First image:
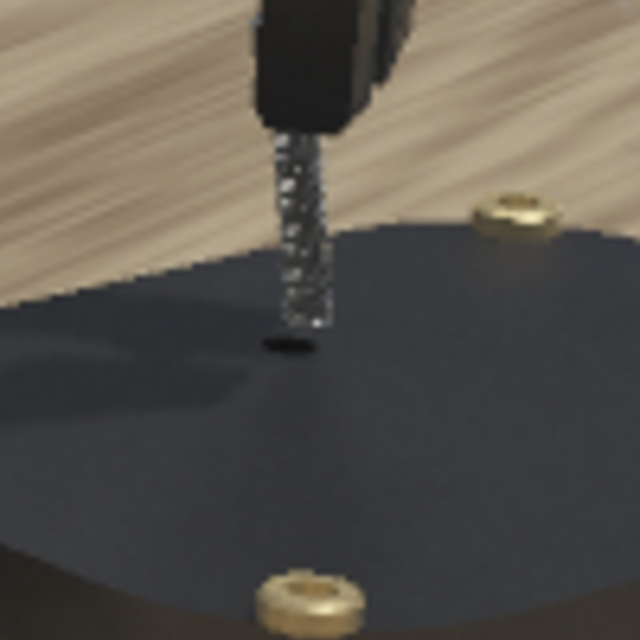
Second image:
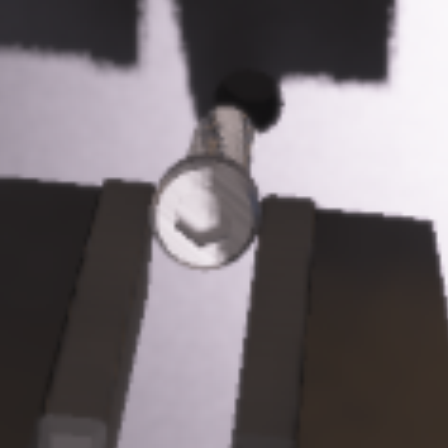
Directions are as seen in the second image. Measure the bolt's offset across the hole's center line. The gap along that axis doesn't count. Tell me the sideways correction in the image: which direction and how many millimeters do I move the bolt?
Right, 0.9 mm
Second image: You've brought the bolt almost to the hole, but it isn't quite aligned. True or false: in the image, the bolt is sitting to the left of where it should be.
True
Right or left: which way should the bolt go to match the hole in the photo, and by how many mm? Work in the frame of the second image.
Right, 0.9 mm
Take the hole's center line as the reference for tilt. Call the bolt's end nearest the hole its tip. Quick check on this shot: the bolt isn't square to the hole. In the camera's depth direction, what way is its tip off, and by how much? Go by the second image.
Away from the camera, 9°
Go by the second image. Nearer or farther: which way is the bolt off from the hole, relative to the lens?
Farther
